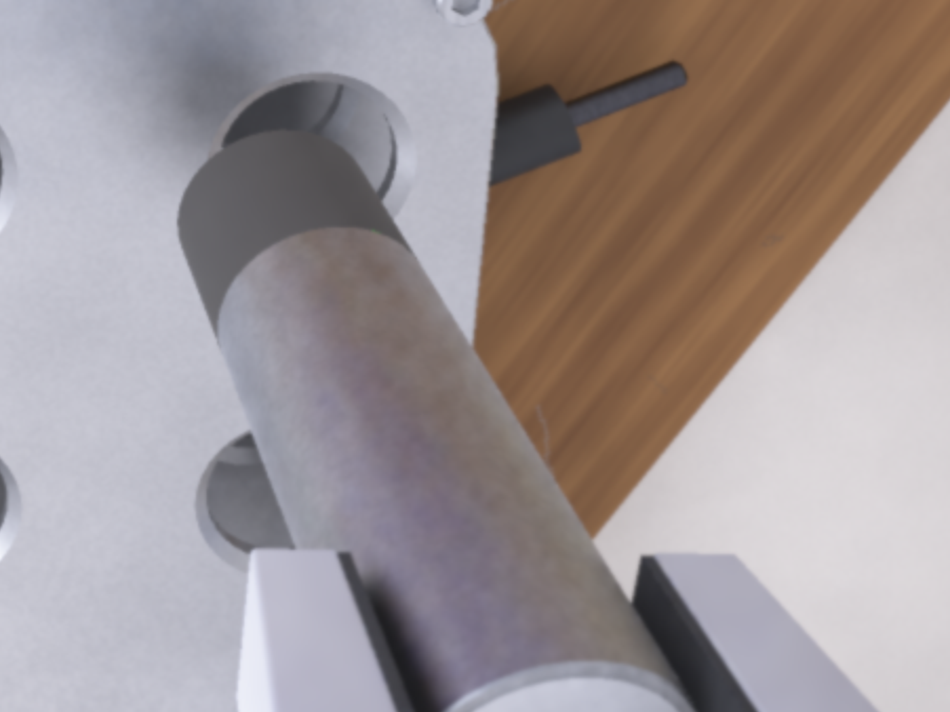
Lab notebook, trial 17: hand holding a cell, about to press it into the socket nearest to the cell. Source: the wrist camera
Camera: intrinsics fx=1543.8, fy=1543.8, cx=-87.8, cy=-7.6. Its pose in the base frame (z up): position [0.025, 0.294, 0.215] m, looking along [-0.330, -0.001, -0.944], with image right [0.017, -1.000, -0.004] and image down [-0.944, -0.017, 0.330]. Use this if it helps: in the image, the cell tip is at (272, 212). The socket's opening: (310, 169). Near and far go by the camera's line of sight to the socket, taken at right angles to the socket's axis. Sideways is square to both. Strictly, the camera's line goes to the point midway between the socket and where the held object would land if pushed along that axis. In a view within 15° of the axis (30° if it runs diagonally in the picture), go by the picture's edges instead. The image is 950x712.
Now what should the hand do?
Swing the cell's tail end 6° towards the camera, pivoting on its leading end. Move the cell 6 mm right and 6 mm away from the camera. Then slide it straight in.
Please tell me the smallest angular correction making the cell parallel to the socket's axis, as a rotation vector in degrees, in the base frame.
[-4, 5, 0]
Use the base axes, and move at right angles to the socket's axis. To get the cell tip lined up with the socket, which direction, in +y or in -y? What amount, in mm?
-y, 8 mm
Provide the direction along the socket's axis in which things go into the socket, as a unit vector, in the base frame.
[0.00, 0.00, -1.00]
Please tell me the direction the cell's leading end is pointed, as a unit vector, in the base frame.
[0.09, 0.06, -0.99]
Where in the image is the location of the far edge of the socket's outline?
(346, 240)
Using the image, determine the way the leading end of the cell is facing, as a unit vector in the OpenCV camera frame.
[-0.06, -0.41, 0.91]
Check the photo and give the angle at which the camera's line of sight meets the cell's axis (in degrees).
36°
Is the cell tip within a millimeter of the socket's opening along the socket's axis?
No
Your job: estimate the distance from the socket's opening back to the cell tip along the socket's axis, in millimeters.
16 mm
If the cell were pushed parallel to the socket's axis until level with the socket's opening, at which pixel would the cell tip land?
(243, 149)
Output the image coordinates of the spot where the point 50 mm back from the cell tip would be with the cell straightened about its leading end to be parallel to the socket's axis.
(411, 512)
